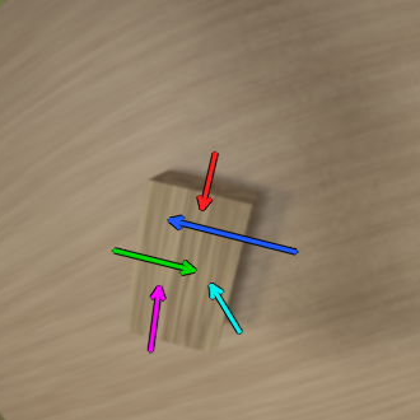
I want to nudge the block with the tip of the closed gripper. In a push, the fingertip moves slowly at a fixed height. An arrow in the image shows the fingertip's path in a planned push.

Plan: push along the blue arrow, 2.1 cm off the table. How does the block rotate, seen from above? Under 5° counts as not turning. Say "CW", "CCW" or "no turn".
CCW

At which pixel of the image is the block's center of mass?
[190, 260]

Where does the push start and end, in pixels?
From [295, 251] to [170, 220]
